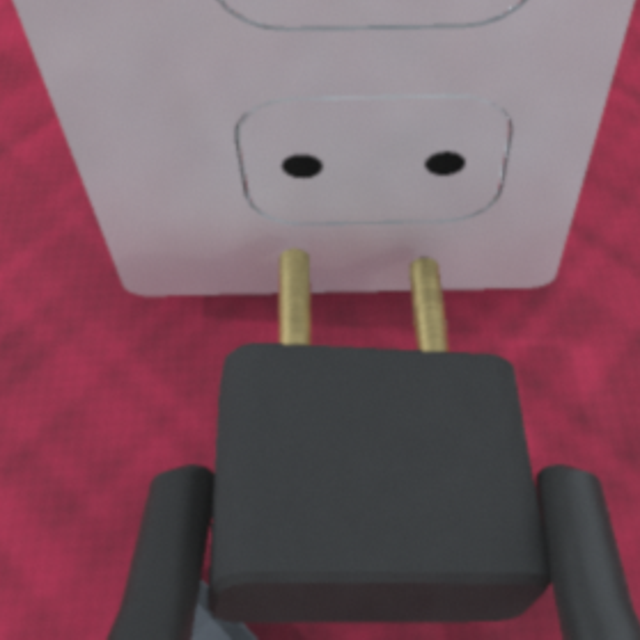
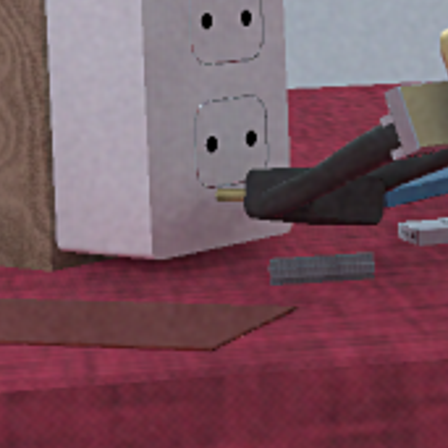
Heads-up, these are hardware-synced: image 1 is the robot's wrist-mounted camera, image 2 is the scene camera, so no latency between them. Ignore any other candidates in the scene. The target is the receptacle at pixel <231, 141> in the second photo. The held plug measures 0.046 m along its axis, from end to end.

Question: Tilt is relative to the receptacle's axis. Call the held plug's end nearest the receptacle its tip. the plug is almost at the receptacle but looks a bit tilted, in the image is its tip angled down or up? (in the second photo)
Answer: its tip is angled down.
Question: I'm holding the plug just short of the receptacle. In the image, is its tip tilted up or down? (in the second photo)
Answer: Down
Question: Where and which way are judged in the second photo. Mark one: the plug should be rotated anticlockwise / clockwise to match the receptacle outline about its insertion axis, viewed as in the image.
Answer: anticlockwise
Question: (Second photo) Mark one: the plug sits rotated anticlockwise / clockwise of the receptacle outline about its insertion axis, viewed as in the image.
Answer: clockwise
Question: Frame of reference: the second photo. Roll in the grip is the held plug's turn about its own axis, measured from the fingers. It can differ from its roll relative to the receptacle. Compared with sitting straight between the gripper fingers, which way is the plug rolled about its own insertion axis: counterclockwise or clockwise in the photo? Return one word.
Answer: clockwise
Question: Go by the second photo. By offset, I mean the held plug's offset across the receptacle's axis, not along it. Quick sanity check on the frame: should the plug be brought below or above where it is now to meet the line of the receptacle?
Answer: Above
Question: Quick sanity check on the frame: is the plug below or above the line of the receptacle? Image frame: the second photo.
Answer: Below
